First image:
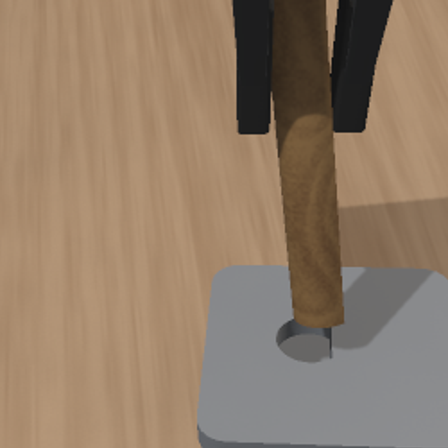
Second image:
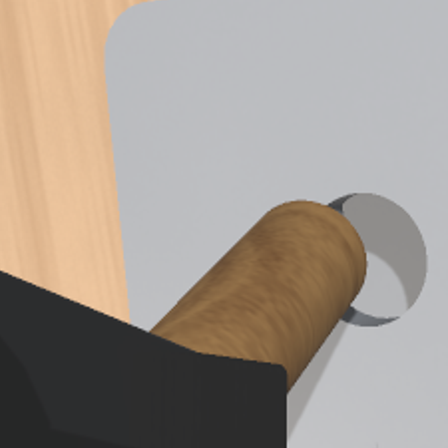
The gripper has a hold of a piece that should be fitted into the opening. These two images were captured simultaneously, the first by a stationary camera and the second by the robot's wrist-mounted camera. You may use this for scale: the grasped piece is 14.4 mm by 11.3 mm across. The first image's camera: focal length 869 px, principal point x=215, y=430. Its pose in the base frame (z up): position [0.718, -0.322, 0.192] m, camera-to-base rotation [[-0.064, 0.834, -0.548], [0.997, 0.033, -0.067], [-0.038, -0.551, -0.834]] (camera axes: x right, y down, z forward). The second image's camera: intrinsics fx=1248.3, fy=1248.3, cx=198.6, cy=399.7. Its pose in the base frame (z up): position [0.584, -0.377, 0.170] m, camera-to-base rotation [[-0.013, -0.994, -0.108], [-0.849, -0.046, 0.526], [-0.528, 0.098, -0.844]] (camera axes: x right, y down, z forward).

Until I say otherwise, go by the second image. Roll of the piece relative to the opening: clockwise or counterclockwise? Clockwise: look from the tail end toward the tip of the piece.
Counterclockwise
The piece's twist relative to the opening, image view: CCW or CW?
CCW
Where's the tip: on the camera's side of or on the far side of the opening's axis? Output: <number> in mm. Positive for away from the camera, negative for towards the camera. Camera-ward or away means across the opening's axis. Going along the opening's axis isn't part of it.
2.2
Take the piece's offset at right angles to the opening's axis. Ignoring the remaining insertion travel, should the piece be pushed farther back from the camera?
No.
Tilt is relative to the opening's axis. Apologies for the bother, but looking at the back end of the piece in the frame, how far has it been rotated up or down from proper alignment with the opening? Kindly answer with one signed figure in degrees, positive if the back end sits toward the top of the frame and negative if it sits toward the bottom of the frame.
-15°
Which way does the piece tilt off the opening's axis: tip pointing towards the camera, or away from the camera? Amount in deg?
Away, 3°
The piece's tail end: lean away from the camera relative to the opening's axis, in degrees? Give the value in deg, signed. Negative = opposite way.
-3
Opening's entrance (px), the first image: x=310, y=338
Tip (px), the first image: x=324, y=313
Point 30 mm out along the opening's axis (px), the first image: x=317, y=235
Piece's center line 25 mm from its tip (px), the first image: x=316, y=209
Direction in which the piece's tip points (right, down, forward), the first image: [0.14, 0.82, 0.56]
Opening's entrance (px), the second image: x=363, y=260
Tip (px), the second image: x=307, y=259
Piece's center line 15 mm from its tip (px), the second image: x=263, y=310
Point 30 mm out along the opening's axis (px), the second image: x=242, y=303
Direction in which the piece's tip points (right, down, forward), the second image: [0.38, -0.46, 0.81]
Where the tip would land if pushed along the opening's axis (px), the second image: x=342, y=248
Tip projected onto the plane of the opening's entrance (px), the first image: x=321, y=343
